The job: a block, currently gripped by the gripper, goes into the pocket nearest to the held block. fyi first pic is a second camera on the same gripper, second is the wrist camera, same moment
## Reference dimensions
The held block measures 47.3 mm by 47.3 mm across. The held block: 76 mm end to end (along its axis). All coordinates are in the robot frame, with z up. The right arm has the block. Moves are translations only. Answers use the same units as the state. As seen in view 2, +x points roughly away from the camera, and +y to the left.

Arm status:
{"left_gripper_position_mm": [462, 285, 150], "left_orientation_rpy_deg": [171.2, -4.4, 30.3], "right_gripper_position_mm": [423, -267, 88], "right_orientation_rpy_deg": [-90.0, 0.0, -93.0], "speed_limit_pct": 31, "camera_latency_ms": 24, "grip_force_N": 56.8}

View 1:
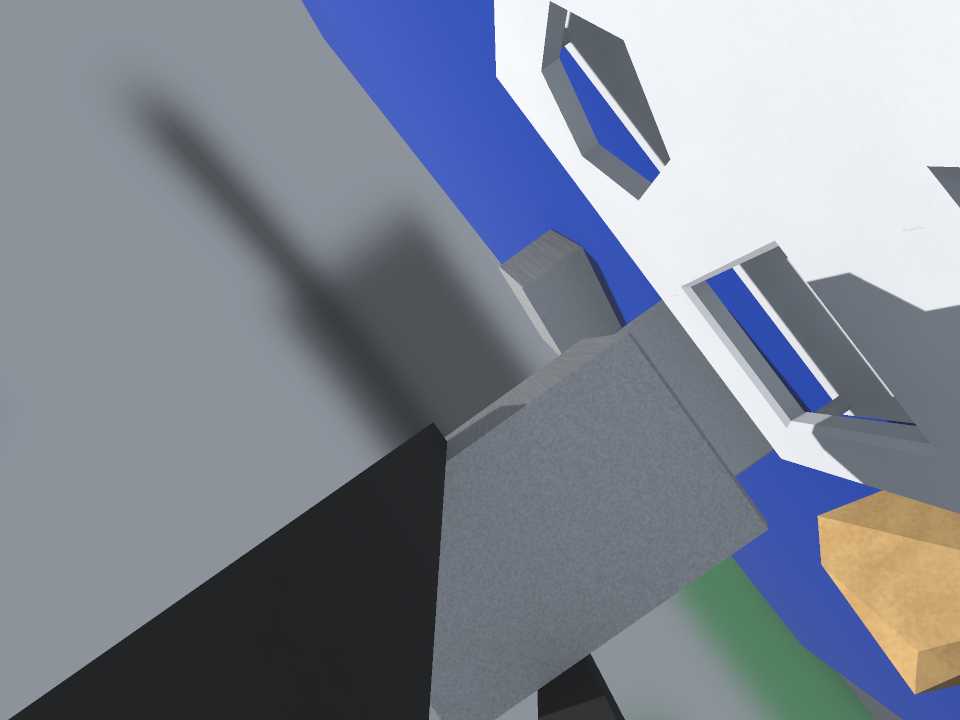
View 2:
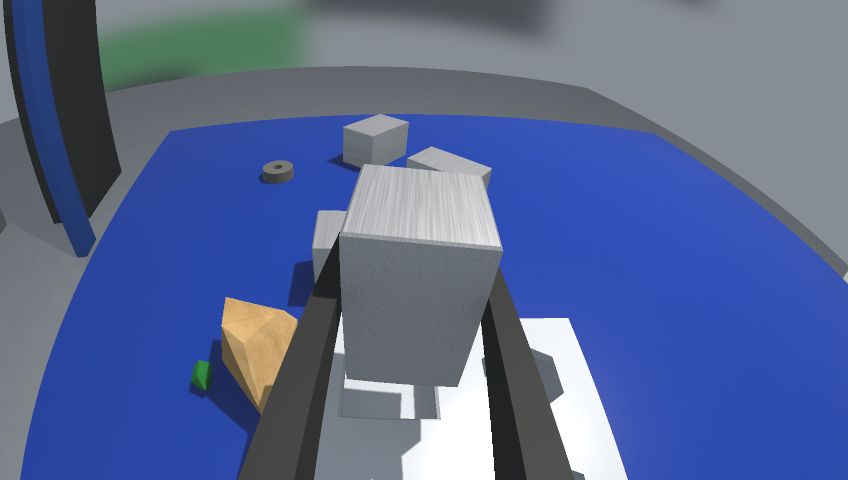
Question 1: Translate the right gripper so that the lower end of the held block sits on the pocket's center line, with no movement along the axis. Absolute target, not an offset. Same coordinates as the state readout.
[424, -262, 88]
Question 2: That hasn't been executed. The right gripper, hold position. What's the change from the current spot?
[0, 0, 0]
